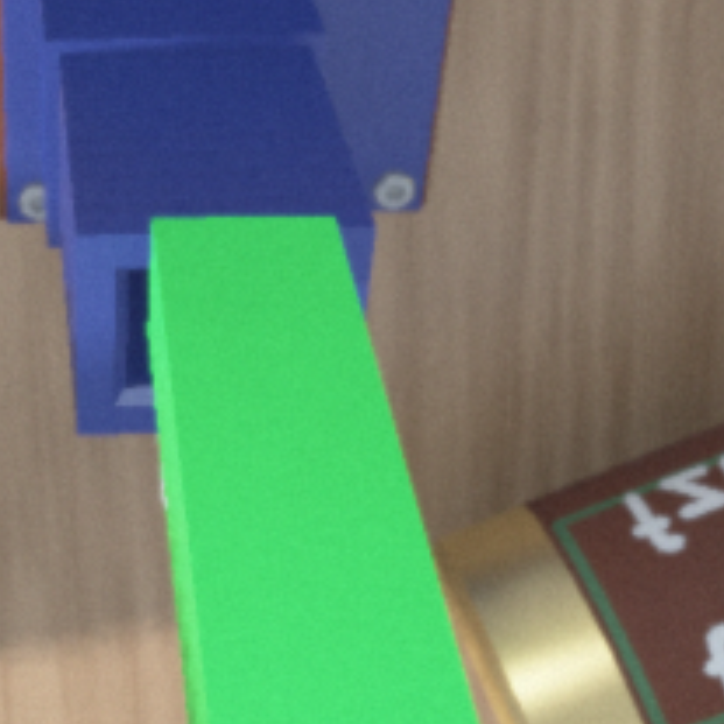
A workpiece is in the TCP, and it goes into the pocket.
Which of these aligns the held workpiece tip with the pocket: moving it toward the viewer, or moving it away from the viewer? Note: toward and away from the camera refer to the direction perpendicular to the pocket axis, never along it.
away
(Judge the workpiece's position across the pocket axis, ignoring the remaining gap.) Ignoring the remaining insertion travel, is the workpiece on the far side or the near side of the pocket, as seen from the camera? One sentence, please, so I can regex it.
It is on the near side.
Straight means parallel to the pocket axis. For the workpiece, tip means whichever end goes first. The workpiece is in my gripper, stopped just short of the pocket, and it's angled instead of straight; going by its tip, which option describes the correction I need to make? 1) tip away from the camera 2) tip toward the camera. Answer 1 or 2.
2
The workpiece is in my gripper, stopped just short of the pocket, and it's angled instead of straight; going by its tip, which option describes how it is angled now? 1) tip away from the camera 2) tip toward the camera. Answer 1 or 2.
1
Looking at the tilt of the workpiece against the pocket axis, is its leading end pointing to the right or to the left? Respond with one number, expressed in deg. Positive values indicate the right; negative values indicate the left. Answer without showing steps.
1
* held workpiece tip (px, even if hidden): [238, 271]
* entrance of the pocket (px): [220, 335]
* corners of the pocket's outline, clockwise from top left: [129, 278], [318, 272], [306, 390], [126, 396]
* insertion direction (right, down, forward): [-0.04, -0.57, 0.82]
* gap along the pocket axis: 6 mm
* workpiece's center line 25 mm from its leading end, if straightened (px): [271, 412]
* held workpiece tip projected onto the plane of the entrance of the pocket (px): [231, 240]
